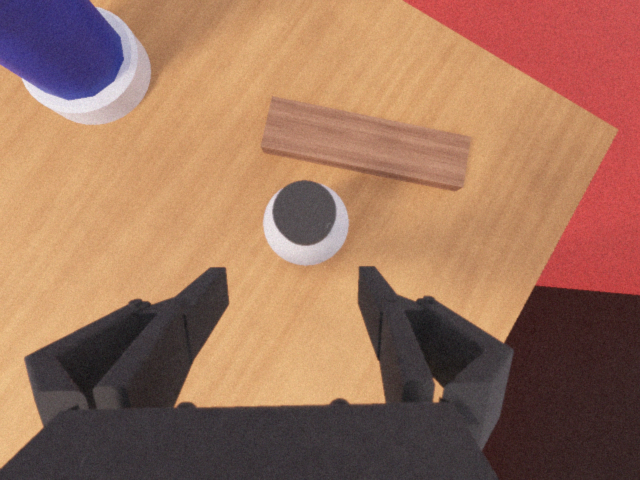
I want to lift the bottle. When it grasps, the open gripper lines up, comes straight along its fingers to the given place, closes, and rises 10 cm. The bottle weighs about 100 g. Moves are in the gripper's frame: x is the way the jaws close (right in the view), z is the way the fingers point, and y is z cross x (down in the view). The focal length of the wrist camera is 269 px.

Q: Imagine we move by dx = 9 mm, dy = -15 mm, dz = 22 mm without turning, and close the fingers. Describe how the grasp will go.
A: It's held firmly, and lifts cleanly.
